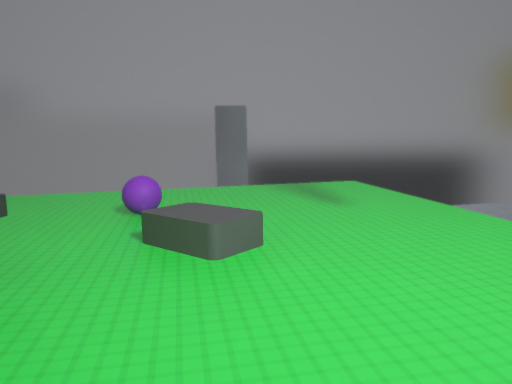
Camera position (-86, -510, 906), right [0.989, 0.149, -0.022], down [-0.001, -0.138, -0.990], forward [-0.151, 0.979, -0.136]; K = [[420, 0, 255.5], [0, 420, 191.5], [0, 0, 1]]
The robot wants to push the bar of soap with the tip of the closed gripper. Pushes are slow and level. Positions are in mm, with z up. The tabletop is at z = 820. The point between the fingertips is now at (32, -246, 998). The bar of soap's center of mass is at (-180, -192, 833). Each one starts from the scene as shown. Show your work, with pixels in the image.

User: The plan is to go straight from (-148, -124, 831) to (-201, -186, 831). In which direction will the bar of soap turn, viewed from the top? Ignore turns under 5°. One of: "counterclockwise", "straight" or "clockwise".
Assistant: Center of mass: (201, 227)
Path: (254, 214) to (179, 227)
Looking along the push, its line passes 19 mm right of the center of mass.
Pushing on the right turns it counterclockwise.
Answer: counterclockwise

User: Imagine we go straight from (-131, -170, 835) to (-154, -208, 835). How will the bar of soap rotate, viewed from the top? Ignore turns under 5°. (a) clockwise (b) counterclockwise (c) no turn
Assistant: Center of mass: (201, 227)
Path: (266, 220) to (229, 230)
Looking along the push, its line passes 31 mm left of the center of mass.
Pushing on the left turns it clockwise.
Answer: a

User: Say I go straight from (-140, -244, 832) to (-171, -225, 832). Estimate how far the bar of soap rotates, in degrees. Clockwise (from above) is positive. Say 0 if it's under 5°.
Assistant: Center of mass: (201, 227)
Path: (238, 247) to (201, 239)
Looking along the push, its line passes 23 mm left of the center of mass.
Pushing on the left turns it clockwise.
Answer: 11

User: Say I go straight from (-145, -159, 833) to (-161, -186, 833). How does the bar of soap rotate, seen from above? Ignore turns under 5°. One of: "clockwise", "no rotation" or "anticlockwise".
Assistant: Center of mass: (201, 227)
Path: (251, 219) to (226, 225)
Looking along the push, its line passes 13 mm left of the center of mass.
Pushing on the left turns it clockwise.
Answer: clockwise
